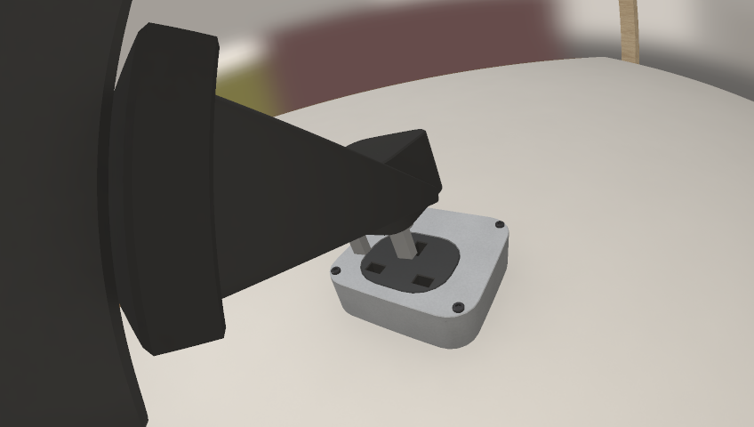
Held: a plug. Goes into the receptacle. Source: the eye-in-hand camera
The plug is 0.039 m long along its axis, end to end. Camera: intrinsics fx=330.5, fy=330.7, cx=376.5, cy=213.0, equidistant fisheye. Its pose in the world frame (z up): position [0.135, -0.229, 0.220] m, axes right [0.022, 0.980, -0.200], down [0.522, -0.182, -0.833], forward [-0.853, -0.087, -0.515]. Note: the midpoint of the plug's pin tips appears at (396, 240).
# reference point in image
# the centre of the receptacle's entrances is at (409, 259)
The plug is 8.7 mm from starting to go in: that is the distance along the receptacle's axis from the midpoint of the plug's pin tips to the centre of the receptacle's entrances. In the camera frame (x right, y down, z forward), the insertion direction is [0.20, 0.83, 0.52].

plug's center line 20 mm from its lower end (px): (380, 197)
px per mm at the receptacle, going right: 2.4
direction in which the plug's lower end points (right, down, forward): [0.33, 0.86, 0.39]
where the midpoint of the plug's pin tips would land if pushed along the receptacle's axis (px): (400, 256)

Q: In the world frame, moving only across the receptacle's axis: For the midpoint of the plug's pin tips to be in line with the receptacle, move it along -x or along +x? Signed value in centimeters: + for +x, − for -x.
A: 0.26

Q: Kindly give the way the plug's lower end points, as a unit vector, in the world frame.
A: [0.12, 0.13, -0.98]

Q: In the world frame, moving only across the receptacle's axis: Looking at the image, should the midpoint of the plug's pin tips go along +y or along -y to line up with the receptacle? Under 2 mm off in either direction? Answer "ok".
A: +y

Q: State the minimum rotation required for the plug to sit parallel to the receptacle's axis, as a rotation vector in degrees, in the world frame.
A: [-8, 7, 0]

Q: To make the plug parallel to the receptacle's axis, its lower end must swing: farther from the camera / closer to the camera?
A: farther

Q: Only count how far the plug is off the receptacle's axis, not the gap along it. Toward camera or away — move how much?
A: 2.8 mm toward the camera.

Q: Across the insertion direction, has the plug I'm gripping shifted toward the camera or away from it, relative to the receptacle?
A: It has shifted away from the camera.

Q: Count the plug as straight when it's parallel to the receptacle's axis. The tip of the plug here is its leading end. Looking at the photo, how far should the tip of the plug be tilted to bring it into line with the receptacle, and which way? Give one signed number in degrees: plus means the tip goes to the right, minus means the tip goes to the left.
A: -7°

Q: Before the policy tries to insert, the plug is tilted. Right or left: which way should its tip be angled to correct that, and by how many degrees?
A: Left, 7 degrees
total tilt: 10 deg
